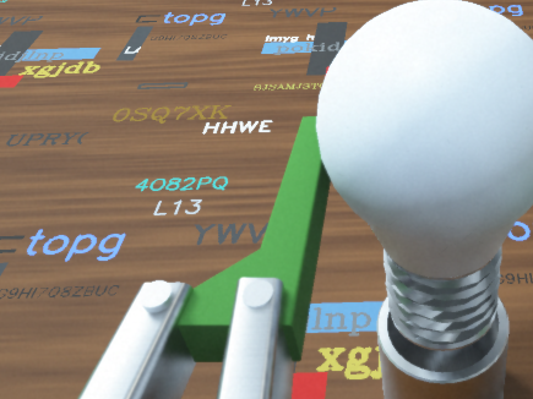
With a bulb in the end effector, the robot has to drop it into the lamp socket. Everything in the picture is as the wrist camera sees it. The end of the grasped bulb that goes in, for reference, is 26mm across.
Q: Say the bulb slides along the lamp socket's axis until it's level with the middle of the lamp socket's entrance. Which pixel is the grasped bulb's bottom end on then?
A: (443, 321)

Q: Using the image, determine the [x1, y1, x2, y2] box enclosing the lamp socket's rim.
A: [387, 276, 498, 372]

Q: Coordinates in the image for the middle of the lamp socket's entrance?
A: (442, 321)

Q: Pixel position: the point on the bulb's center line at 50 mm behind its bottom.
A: (440, 141)

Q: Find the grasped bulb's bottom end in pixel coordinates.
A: (443, 305)

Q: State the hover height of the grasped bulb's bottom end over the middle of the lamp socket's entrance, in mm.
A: 6 mm

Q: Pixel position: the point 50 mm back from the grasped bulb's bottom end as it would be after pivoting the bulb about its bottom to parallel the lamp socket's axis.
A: (441, 141)
